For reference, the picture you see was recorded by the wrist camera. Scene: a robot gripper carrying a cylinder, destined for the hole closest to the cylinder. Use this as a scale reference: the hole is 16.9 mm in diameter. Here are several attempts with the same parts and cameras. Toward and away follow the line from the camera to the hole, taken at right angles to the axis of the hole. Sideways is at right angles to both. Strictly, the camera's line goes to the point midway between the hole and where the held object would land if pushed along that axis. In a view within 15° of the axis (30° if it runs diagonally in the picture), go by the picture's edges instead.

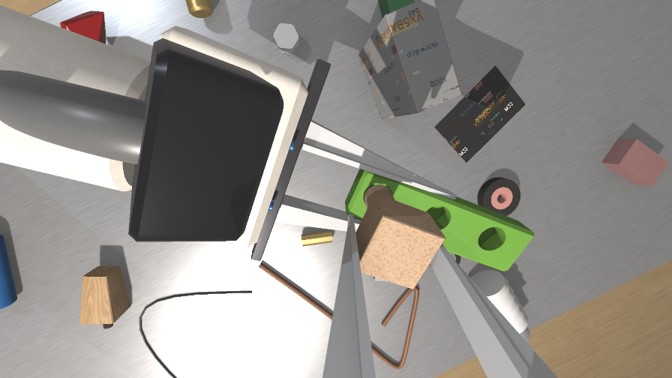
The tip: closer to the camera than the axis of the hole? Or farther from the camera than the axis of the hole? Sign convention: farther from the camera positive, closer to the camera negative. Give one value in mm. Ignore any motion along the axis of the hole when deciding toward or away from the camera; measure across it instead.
0.0

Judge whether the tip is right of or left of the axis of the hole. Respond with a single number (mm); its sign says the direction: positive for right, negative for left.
0.0
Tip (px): [378, 197]
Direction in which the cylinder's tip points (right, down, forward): [0.00, -0.37, 0.93]

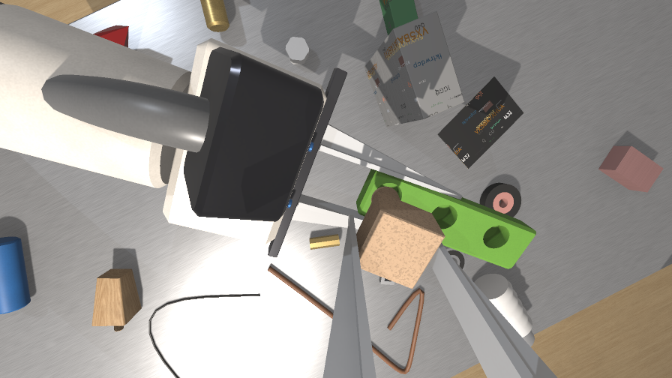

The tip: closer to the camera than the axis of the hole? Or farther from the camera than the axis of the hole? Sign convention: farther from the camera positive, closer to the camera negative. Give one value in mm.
-3.6

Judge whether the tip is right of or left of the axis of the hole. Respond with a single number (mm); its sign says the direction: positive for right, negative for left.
-2.6
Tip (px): [385, 199]
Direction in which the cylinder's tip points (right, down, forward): [0.08, -0.33, 0.94]

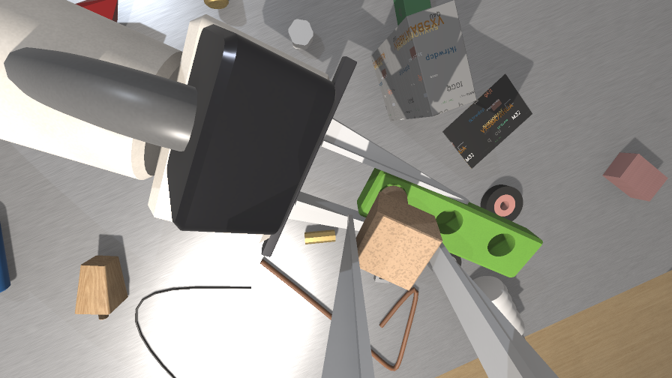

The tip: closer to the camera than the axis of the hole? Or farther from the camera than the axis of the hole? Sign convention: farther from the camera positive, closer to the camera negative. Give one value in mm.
0.2

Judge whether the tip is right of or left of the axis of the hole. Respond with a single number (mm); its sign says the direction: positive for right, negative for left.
0.3
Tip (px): [393, 198]
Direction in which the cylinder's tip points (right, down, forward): [0.18, -0.35, 0.92]
